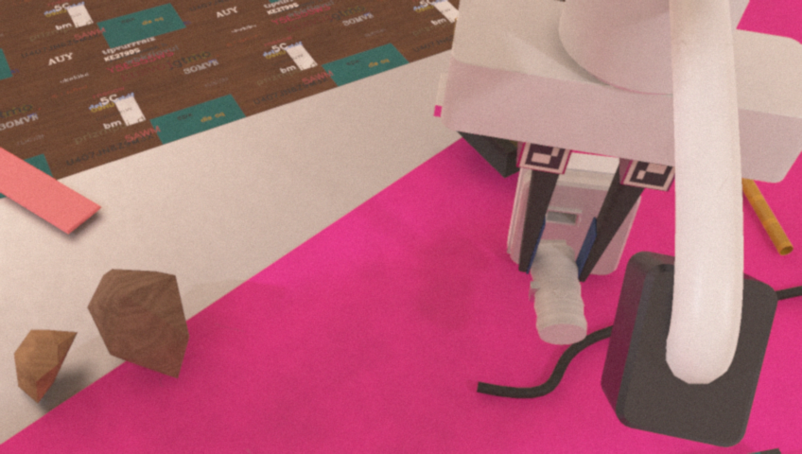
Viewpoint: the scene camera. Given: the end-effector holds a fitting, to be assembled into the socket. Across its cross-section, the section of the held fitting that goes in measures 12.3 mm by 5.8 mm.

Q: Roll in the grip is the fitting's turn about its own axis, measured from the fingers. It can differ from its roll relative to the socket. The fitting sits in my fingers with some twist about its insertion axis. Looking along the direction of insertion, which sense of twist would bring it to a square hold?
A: Clockwise
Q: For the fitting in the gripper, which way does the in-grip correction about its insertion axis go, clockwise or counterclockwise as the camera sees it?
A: clockwise
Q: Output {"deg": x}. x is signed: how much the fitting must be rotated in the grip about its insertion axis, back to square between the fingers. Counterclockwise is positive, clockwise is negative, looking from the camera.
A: {"deg": -7.8}
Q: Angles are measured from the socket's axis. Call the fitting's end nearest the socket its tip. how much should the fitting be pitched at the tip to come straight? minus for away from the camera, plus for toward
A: +3.8°
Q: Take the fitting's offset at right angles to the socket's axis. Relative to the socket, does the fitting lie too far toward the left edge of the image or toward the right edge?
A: It lies too far toward the left edge.
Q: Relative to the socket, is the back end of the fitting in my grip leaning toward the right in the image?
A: Yes
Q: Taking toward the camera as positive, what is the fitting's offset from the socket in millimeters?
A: 1 mm
